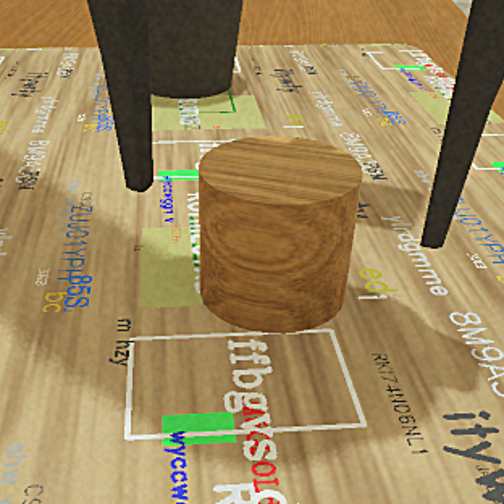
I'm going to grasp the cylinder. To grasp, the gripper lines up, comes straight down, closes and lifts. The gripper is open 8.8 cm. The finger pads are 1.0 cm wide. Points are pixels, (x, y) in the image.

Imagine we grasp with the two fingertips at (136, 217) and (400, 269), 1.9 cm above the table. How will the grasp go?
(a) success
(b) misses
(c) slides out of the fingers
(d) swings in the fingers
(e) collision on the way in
a
